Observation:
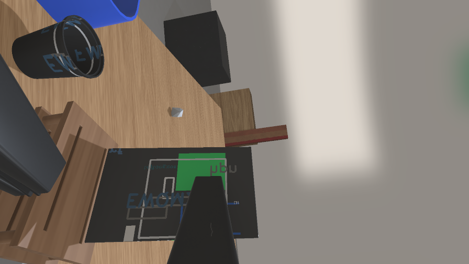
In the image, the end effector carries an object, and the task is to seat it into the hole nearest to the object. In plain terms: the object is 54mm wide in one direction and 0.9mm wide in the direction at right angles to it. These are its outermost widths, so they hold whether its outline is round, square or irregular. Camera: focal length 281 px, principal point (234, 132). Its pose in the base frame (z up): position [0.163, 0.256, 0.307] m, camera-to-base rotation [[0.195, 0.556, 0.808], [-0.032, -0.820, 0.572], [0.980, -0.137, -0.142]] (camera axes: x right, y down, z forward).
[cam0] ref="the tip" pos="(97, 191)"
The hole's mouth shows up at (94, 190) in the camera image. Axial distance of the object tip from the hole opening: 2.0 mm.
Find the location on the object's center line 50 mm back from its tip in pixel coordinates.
(189, 189)
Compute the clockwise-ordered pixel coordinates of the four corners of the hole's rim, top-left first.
(105, 148), (106, 149), (82, 242), (79, 241)
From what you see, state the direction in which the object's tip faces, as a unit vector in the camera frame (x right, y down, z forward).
[-1.00, 0.01, -0.05]
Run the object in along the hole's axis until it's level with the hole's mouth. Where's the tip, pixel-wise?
(94, 191)
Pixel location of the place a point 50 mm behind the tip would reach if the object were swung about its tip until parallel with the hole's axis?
(185, 180)
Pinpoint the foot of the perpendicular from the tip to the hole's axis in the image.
(97, 190)
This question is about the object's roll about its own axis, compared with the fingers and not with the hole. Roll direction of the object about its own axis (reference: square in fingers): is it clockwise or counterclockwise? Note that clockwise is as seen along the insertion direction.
Counterclockwise
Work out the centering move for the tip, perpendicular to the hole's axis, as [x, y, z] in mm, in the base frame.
[0.0, 0.3, 0.0]
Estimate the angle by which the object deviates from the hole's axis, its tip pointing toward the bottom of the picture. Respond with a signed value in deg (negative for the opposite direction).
-5.7
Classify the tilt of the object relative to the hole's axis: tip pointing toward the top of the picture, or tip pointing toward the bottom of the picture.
Up
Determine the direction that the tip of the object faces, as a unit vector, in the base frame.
[-0.23, 0.00, -0.97]
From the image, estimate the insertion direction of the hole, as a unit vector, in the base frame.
[0.00, 0.00, -1.00]
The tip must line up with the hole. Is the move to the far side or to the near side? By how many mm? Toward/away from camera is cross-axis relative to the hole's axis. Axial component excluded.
Far side, 0.1 mm
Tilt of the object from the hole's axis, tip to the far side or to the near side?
Near side
